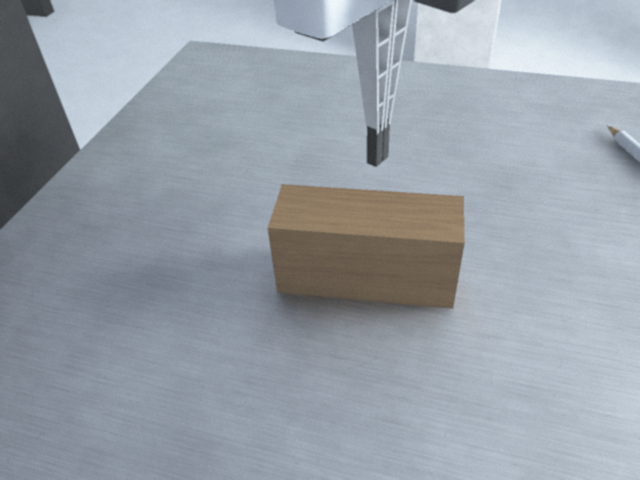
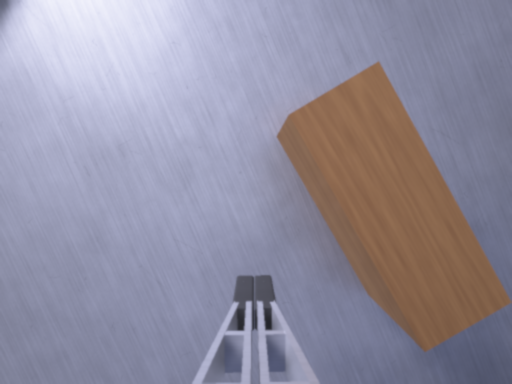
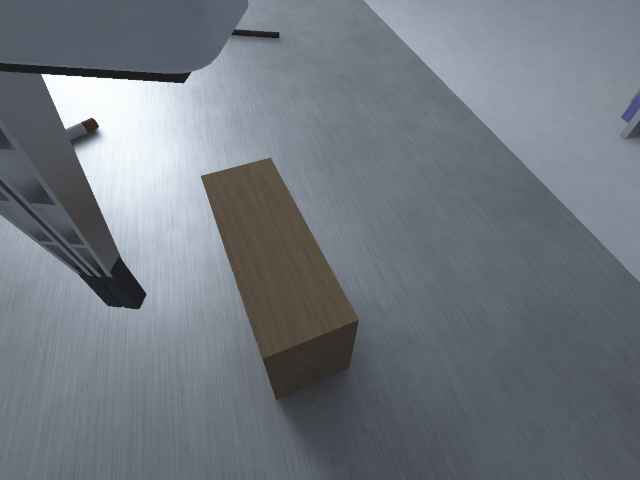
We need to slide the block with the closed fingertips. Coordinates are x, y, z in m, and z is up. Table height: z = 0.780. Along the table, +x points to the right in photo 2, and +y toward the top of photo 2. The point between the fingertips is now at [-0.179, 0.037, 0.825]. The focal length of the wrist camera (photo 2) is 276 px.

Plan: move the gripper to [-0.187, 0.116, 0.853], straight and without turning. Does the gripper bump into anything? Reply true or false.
false

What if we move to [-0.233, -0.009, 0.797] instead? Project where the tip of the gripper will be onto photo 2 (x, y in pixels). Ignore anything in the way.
[159, 345]

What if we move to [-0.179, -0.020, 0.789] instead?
[253, 354]
